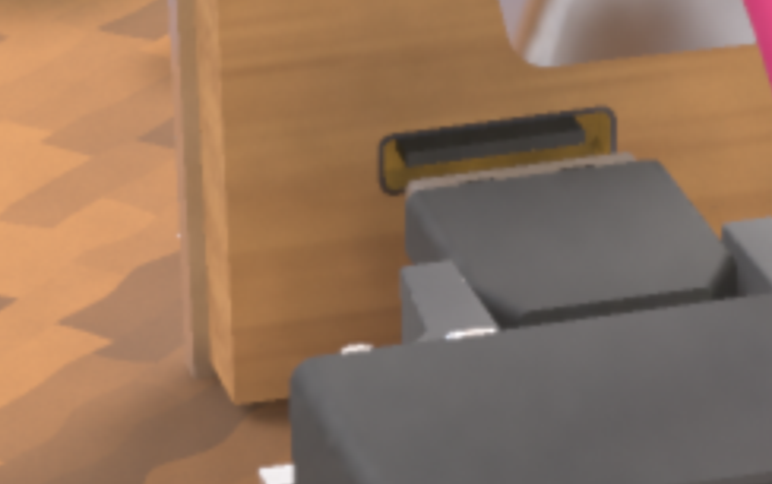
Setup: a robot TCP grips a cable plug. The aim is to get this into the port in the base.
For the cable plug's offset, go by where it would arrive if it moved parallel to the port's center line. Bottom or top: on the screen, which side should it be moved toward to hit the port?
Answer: top

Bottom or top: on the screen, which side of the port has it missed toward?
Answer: bottom

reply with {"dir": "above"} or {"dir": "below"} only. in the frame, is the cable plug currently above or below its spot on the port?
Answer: {"dir": "below"}
